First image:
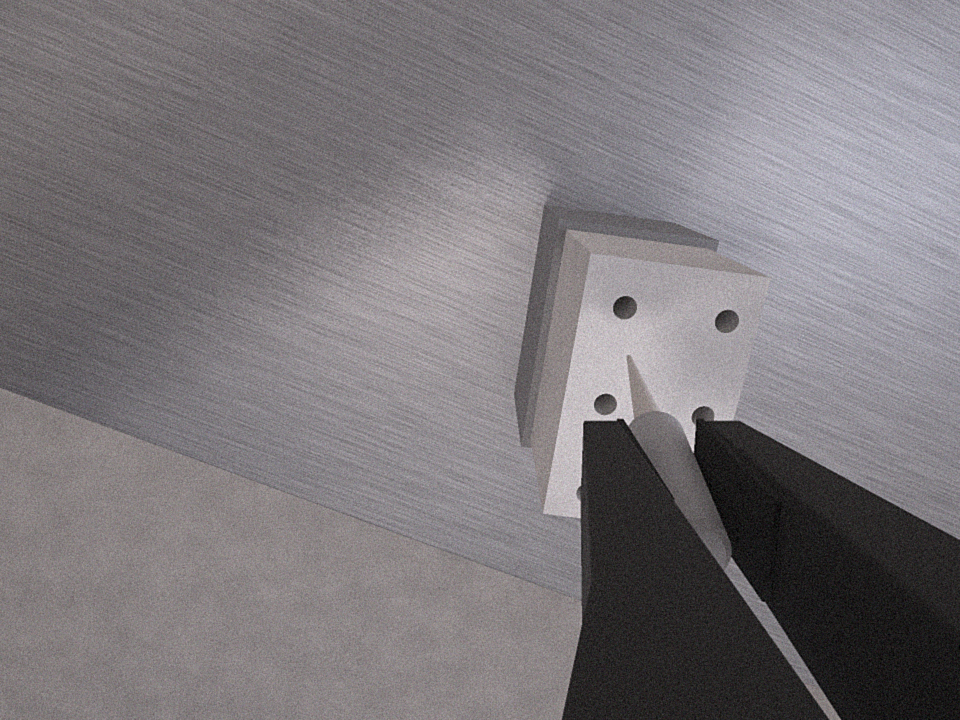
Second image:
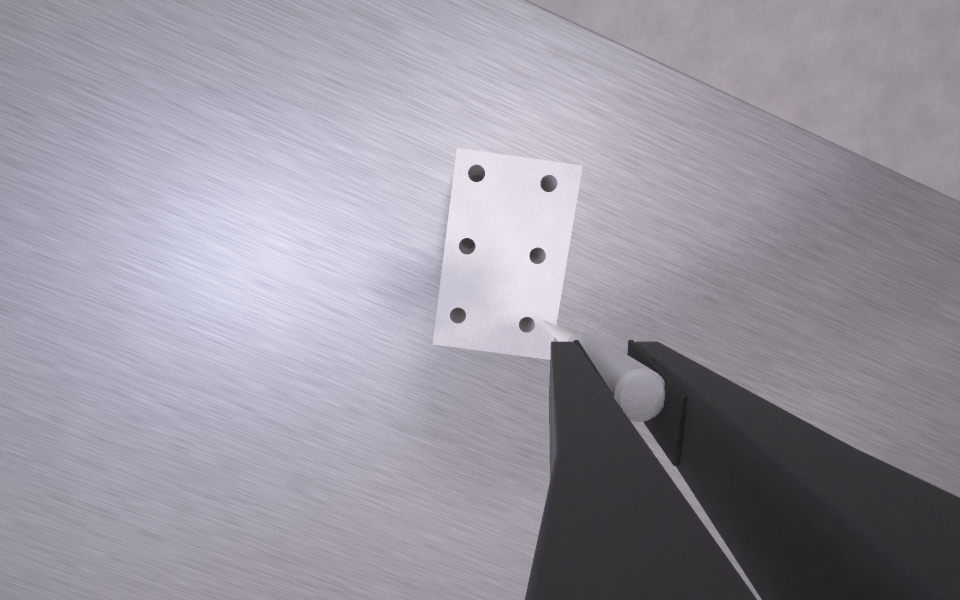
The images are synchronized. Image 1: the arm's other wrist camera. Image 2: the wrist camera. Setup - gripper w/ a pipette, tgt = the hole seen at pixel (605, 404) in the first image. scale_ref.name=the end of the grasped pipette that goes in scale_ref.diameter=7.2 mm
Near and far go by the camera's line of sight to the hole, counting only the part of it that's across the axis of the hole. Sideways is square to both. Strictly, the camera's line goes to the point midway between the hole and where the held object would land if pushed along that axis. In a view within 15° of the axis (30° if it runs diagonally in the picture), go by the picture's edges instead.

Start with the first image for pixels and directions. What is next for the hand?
Tilt the pipette's tail end 5.9° to the right, pivoting on its tip. Shift the pipette 13.0 mm to the left and 21.1 mm away from the viewer. Then guide it straight in.
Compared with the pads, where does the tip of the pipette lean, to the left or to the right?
right
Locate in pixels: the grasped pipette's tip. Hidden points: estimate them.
[628, 357]
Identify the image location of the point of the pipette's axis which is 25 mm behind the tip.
[639, 390]
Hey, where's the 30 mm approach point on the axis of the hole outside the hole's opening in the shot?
[623, 442]
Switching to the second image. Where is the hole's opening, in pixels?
[537, 255]
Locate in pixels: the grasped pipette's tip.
[543, 321]
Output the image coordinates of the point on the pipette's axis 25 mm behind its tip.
[560, 334]
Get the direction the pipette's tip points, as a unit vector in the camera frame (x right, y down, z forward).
[-0.10, -0.13, 0.99]
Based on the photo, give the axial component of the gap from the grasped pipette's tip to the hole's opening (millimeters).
28.1
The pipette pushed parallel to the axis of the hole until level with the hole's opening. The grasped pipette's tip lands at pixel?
[535, 309]
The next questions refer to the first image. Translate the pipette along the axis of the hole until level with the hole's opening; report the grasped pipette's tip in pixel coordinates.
[610, 330]
